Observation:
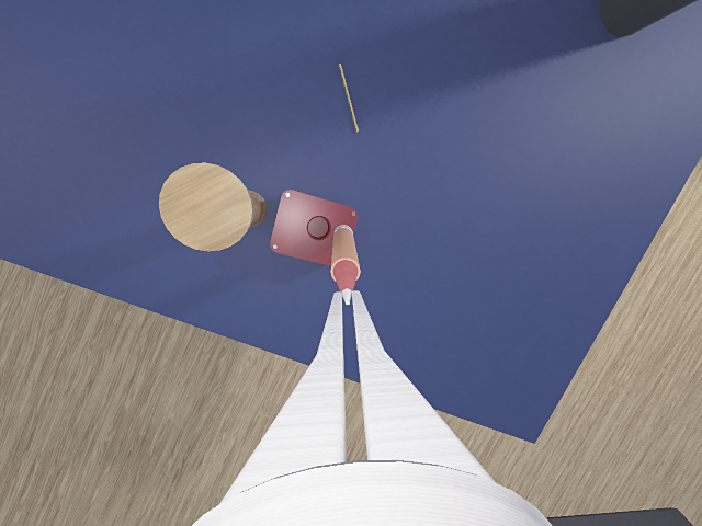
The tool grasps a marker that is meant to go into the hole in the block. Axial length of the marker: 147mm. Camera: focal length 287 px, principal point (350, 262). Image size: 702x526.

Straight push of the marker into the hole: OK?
Not yet. Tilt the marker's tail end 7° to the right and 9° toward the top of the picture, pivoting on its leading end. Shift the marker 23 mm to the left and 6 mm toward the top of the picture. Then slide it straight in.
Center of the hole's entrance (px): (319, 228)
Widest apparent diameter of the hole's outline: 22 px
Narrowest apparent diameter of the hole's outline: 21 px
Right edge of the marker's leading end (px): (351, 234)
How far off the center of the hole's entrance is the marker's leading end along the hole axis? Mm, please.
Hard to tell when looking along the axis: roughly 0 to 20 mm. A side view would help.
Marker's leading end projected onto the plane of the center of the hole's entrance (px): (342, 233)
